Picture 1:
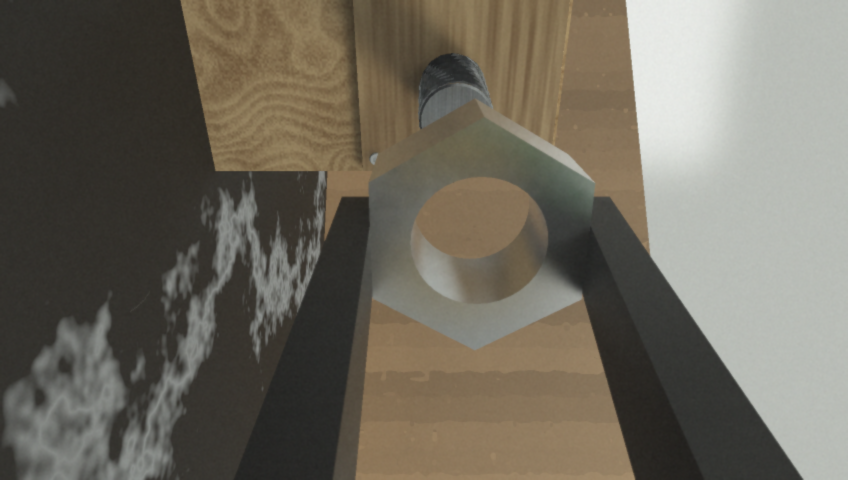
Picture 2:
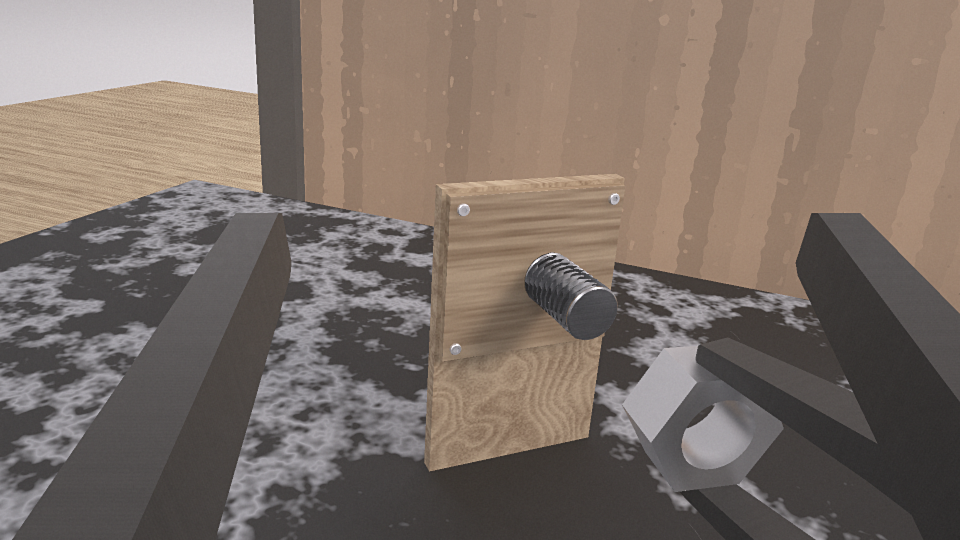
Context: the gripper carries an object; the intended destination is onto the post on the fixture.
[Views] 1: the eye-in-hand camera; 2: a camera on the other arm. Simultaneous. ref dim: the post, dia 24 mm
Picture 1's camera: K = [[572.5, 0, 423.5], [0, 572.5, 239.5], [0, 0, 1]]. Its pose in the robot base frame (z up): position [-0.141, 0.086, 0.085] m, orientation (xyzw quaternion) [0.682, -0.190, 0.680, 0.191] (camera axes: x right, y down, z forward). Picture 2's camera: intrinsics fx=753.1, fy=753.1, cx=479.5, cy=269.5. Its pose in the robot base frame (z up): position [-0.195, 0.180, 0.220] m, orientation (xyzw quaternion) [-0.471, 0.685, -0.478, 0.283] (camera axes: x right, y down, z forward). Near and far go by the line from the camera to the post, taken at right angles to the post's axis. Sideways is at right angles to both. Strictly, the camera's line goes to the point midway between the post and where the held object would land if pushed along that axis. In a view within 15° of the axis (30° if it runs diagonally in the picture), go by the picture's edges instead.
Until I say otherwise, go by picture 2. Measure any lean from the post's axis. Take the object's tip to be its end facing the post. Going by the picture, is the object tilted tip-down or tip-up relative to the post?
tip-up
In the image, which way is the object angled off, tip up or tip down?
Tip up
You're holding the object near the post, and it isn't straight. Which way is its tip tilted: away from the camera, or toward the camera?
away
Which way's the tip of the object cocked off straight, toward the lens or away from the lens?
Away
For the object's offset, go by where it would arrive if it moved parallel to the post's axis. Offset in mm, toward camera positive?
2.8 mm
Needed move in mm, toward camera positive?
-2.8 mm
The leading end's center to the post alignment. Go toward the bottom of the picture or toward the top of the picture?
up
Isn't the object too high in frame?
No
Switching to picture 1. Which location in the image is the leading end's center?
(471, 205)
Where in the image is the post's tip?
(456, 121)
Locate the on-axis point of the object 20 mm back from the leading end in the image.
(479, 242)
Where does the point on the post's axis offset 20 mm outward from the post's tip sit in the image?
(460, 145)
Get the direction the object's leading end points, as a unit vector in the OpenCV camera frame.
[0.01, -0.38, 0.93]
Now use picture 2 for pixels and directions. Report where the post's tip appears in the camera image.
(593, 314)
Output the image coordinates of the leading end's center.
(685, 398)
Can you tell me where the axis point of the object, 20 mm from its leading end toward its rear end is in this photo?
(718, 434)
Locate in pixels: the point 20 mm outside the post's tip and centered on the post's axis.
(621, 337)
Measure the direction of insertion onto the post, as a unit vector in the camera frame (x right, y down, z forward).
[-0.40, -0.37, 0.84]
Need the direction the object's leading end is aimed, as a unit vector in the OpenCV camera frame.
[-0.25, -0.39, 0.89]
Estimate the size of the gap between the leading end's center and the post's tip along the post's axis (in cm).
6.23 cm
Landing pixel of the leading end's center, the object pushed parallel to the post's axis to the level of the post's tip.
(585, 315)
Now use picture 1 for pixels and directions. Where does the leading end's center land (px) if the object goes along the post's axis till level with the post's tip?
(457, 109)
